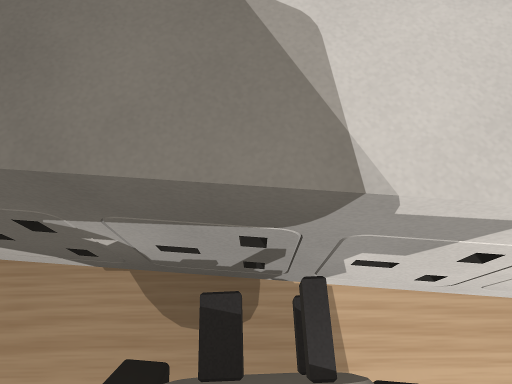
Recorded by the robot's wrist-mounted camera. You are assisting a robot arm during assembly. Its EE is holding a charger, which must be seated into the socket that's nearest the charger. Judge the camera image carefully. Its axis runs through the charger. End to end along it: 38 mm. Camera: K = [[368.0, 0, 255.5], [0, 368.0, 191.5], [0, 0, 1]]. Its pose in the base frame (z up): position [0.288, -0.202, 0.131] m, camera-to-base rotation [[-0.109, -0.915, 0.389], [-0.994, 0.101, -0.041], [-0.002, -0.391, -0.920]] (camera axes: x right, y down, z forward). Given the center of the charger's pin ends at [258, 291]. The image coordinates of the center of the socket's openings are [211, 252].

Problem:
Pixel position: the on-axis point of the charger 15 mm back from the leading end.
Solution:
[261, 374]

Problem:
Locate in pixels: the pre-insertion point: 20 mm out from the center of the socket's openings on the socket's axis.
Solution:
[199, 348]

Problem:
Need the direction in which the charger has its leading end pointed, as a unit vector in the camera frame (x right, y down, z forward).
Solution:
[-0.04, -0.92, 0.40]

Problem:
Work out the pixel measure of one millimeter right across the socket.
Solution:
4.5

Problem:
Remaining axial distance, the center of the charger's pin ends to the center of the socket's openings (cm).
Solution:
0.86 cm

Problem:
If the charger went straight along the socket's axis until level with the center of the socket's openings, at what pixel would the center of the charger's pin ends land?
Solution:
[261, 249]

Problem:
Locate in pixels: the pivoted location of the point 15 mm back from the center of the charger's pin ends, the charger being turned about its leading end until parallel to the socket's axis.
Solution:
[252, 374]

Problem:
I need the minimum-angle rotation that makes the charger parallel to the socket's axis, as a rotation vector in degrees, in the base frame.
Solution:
[0, -1, -6]

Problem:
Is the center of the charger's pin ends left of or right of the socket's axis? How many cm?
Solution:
right, 1.07 cm

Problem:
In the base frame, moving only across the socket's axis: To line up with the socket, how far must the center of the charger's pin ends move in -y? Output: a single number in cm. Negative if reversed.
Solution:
-1.10

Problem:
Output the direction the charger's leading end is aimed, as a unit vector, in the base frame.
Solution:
[1.00, -0.07, -0.01]

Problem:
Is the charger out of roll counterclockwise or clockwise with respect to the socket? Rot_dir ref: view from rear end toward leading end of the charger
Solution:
counterclockwise

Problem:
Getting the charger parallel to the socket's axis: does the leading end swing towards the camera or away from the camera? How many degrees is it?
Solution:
towards, 1°

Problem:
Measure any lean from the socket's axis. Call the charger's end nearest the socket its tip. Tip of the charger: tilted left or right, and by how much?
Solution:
Left by 6°

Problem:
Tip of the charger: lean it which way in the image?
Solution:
Right

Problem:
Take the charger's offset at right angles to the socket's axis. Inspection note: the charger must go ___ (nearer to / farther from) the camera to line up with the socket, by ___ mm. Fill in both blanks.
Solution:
Farther from, 6.5 mm

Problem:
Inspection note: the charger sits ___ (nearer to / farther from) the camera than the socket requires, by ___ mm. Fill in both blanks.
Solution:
Nearer to, 6.5 mm
